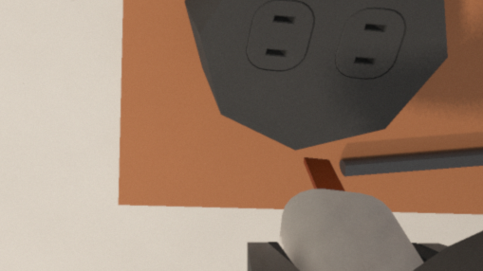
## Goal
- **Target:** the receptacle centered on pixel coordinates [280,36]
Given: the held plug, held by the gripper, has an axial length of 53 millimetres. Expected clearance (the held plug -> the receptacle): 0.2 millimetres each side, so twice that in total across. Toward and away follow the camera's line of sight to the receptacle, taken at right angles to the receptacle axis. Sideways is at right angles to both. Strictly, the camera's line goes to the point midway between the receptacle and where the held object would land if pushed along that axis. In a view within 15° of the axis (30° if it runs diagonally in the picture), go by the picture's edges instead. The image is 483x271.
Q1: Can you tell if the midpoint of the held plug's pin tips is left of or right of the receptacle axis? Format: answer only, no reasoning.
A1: left
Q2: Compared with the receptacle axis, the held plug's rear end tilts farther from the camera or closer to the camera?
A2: closer
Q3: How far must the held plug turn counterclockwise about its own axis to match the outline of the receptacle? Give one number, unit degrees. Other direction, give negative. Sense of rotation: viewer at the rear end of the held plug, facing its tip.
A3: -6
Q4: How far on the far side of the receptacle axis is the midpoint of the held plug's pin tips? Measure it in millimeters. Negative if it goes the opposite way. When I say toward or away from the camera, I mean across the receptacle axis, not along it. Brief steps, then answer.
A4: Tip at (313, 180), receptacle at (280, 36)
Gap along the axis ≈ 44.9 mm
Pushed straight in, it lands at (262, 97)
Its miss has a component of 41.9 px farther from the camera
Scale that way ≈ 2.46 px/mm
Offset = 41.9 / 2.46 = 17.0 mm
Answer: +17.0
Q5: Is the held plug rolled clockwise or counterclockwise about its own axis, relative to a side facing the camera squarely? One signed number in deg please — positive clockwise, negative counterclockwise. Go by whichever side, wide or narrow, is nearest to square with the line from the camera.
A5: +25
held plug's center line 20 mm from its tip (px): (334, 233)
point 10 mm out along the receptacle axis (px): (290, 47)
